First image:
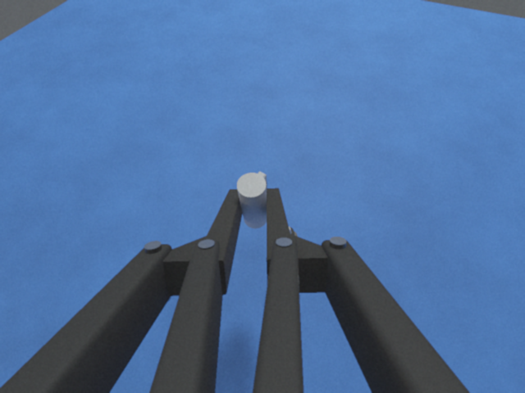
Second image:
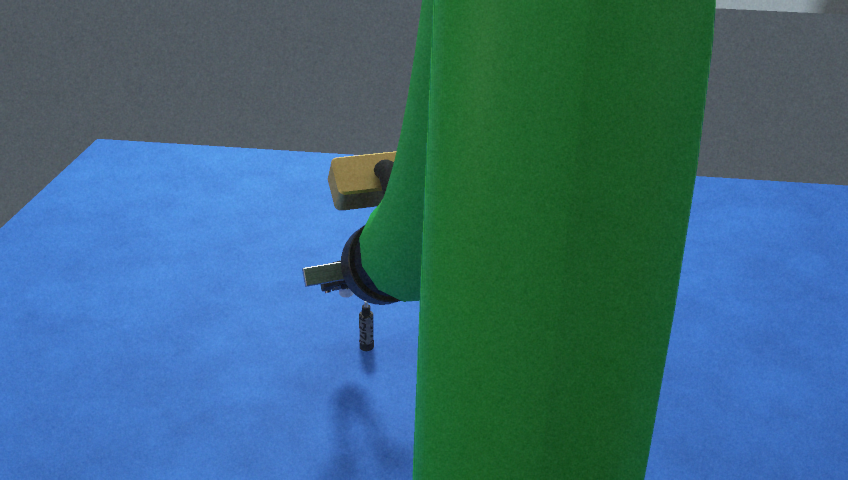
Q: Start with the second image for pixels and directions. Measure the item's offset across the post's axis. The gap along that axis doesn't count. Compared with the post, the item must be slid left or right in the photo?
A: Right
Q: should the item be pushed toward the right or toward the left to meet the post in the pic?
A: toward the right
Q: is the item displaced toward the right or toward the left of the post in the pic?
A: toward the left
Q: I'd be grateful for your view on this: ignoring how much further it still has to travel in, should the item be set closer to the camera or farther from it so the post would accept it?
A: farther
